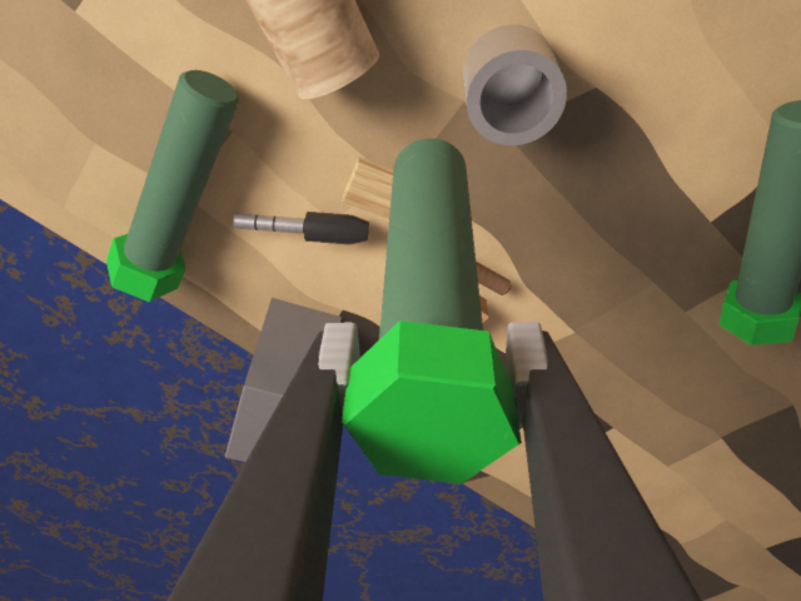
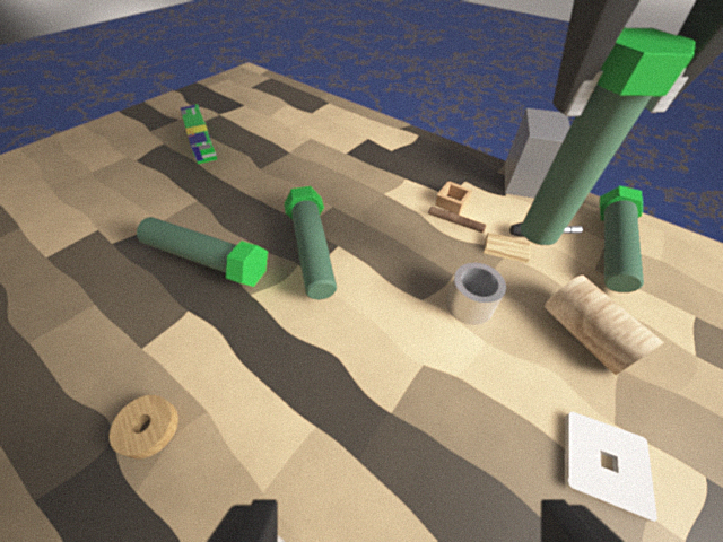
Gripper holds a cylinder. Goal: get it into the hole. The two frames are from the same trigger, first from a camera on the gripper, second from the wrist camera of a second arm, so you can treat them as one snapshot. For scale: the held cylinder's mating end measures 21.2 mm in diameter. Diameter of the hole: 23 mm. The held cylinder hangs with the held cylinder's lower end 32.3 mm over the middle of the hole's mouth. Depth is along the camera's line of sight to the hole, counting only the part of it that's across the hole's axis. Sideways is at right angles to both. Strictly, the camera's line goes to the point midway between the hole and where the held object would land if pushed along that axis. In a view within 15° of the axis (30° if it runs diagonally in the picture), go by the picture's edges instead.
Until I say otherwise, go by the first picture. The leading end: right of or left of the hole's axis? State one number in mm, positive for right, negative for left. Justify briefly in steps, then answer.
Leading end at (429, 169), hole at (516, 100)
Gap along the axis ≈ 32.3 mm
Pushed straight in, it lands at (430, 123)
Its miss has a component of 88.2 px left
Scale that way ≈ 3.11 px/mm
Offset = 88.2 / 3.11 = 28.4 mm
Answer: -28.4
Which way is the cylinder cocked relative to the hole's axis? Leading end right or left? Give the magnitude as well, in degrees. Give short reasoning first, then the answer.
Leading end at (429, 169)
50 mm back along its center line: (430, 273)
If it were straight, that would be at (428, 273)
The difference has a component of 1.9 px right
At about 4.34 px/mm, that's 1.9 / 4.34 = 0.4 mm
Its tail end leans asin(0.4 / 50) = 0° that way
Answer: 0°
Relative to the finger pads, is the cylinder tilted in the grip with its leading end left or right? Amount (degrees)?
left, 1°
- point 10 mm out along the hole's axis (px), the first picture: (519, 112)
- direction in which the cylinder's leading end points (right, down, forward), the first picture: [0.05, -0.62, 0.78]
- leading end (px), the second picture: (538, 234)
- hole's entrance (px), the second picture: (479, 281)
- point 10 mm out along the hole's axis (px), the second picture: (484, 271)
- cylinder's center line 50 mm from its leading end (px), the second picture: (582, 156)
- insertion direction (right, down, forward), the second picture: [-0.01, 0.63, 0.78]
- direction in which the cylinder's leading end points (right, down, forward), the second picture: [0.00, 0.63, 0.78]
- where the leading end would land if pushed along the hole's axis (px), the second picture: (517, 269)
